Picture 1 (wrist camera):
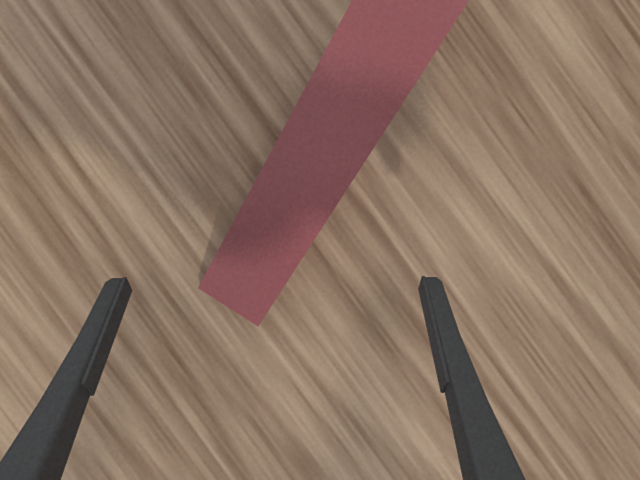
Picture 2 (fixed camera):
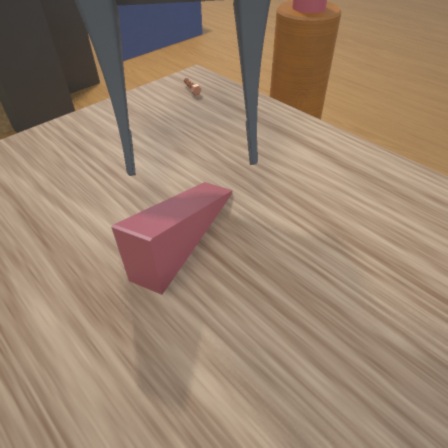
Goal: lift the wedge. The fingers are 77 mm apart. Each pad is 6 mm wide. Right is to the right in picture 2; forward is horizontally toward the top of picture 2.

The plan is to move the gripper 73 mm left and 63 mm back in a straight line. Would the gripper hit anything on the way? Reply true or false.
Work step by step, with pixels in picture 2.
Path of the gripper's tip: [193, 169] to [54, 240]
Height above the table: 28 mm to 28 mm
After 61 mm, a finger hits the wedge at [177, 204].
Answer: true
